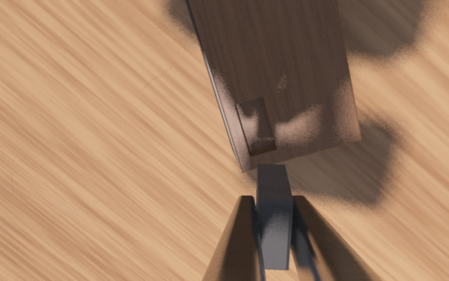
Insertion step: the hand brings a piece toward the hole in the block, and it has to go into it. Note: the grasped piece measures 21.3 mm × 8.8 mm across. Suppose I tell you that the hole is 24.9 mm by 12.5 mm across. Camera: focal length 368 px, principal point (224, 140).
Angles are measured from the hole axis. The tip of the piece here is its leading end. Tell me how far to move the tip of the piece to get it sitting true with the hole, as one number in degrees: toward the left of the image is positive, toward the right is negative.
3°
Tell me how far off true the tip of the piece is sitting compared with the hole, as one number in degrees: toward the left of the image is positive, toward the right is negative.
-3°
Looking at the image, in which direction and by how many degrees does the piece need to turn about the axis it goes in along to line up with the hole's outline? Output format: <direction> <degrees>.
counterclockwise 17
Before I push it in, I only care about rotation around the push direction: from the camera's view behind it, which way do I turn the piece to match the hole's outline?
Counterclockwise
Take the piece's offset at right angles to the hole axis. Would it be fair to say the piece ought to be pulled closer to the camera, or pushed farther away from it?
pulled
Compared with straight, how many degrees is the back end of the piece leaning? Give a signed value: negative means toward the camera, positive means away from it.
-3°
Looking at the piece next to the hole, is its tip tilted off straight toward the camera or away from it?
Its tip is tilted off away from the camera.
